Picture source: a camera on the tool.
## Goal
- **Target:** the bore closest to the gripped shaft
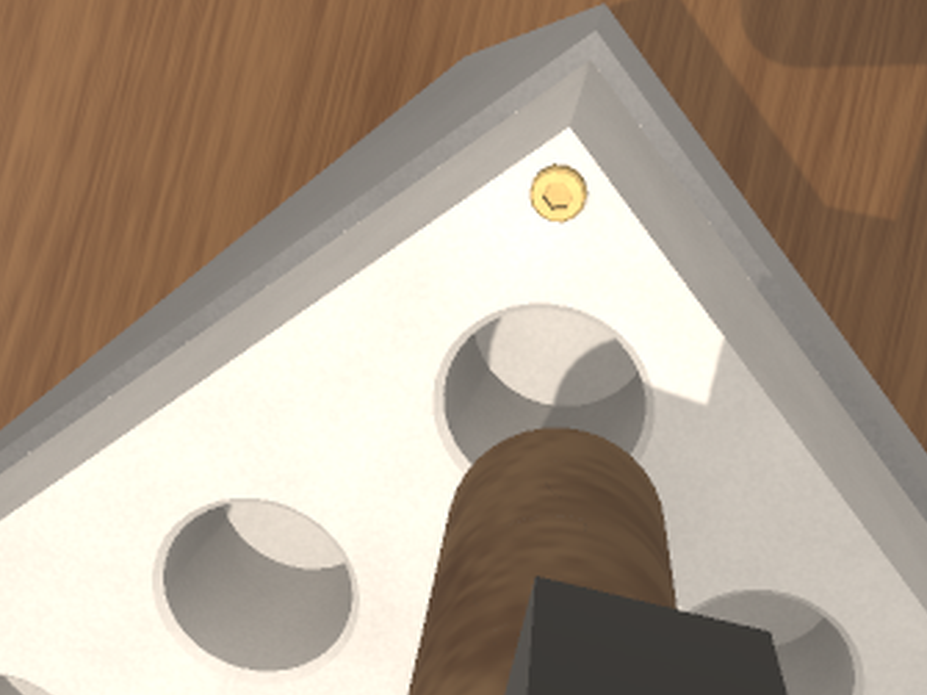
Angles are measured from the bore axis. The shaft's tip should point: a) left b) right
b

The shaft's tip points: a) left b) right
a

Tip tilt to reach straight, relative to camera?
9° toward the camera.

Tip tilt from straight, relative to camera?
9° away from the camera.

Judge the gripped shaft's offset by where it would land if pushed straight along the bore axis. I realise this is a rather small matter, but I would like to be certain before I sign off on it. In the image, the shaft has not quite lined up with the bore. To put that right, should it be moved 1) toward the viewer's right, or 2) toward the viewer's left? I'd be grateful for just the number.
2

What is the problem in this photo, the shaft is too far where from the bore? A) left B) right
B

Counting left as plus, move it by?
4.3 mm
